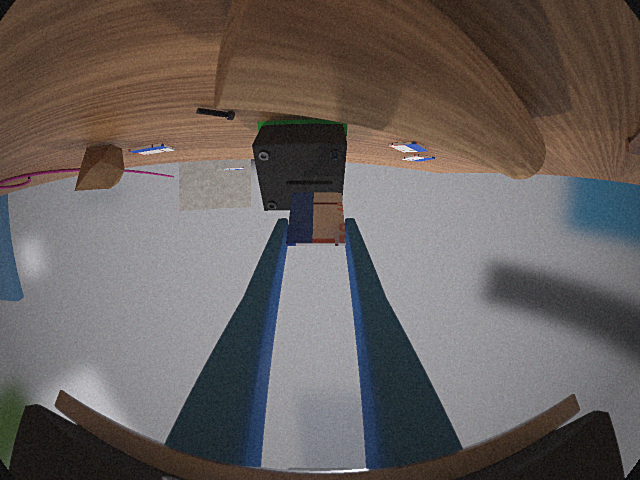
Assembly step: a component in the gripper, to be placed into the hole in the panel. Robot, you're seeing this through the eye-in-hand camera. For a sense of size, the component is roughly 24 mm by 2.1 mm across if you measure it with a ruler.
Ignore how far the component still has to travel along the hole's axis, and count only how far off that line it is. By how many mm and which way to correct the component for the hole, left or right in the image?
4.0 mm left
